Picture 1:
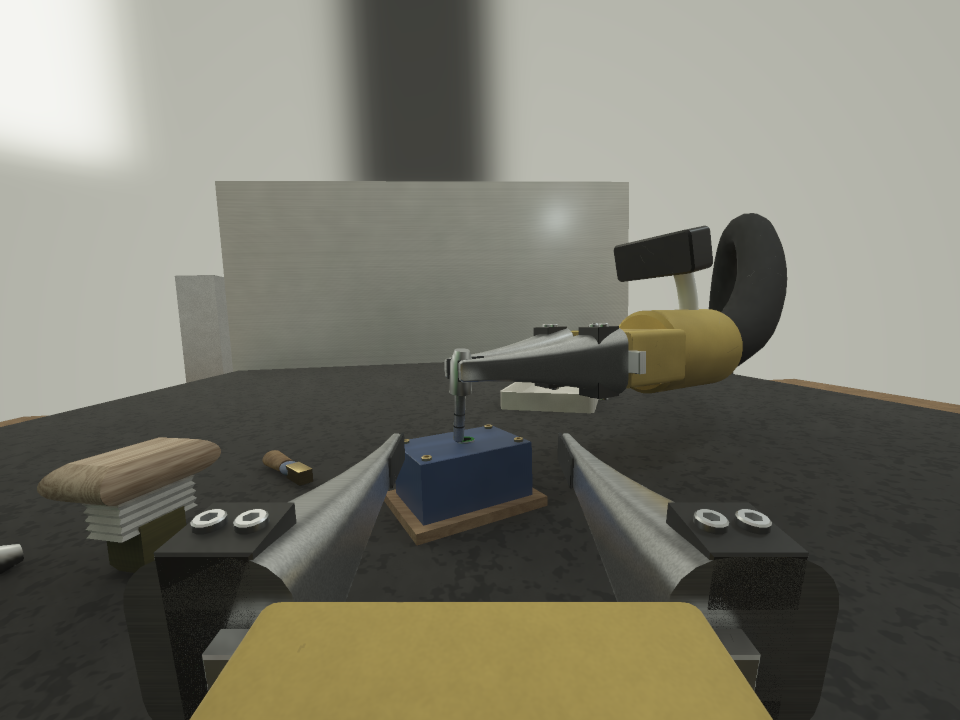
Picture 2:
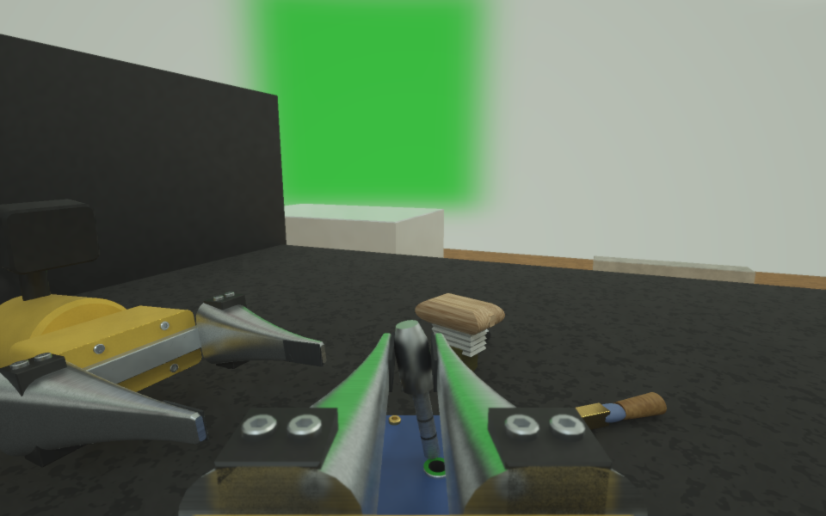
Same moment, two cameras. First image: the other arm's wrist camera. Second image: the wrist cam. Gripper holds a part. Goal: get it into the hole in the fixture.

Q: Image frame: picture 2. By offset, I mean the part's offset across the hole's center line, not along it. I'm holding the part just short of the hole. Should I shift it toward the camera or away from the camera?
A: I should shift it toward the camera.

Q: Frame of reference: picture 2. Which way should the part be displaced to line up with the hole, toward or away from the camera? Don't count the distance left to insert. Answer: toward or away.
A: toward

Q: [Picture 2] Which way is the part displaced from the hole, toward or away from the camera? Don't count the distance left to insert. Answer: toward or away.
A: away

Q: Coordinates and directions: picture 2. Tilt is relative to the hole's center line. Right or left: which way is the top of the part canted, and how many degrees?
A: Left, 10 degrees

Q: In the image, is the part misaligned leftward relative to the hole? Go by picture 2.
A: Yes

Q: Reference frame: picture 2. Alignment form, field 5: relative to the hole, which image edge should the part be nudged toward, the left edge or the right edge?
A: Right edge

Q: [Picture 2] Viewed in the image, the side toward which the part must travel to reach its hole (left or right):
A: Right
